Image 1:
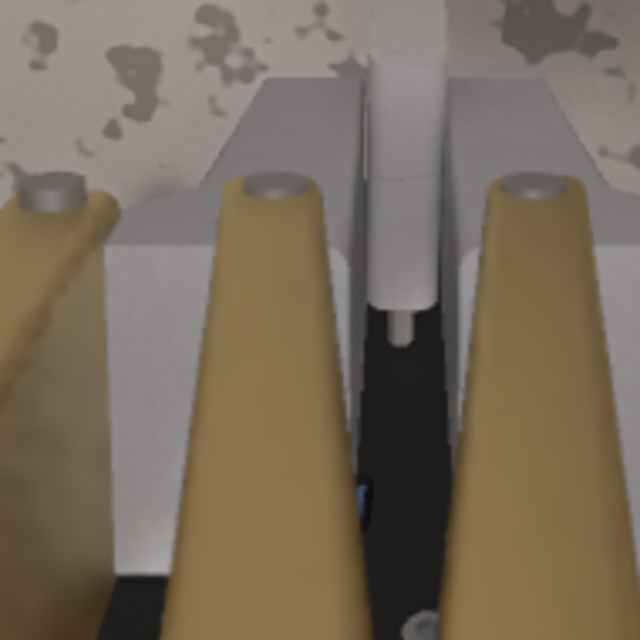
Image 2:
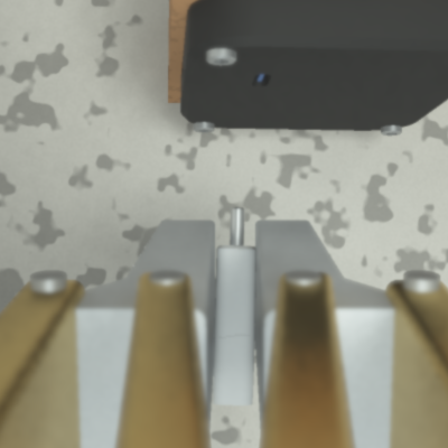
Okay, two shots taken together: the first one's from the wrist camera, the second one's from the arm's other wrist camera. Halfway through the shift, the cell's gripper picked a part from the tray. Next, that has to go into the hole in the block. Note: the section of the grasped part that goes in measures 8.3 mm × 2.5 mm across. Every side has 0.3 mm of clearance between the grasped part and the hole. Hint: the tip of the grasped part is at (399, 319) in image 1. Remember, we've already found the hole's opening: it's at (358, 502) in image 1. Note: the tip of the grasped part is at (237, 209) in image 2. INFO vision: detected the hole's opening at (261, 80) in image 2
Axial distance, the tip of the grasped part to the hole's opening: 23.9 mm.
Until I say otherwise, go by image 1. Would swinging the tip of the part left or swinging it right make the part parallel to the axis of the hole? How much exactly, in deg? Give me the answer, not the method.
right, 1 degree
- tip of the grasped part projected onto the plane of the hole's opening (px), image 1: (400, 496)
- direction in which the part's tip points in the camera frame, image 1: [-0.03, 0.88, 0.48]
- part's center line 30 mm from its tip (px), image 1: (407, 60)
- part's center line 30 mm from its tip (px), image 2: (233, 378)

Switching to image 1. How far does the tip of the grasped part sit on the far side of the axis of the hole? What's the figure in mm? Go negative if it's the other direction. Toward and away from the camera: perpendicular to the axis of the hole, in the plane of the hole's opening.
+1
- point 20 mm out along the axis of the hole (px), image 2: (261, 187)
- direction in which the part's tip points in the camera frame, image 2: [0.03, -0.99, 0.15]
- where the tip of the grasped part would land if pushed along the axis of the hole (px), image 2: (237, 81)

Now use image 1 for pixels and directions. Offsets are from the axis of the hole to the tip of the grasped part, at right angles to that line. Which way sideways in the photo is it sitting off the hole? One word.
right
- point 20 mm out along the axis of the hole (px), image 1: (355, 355)
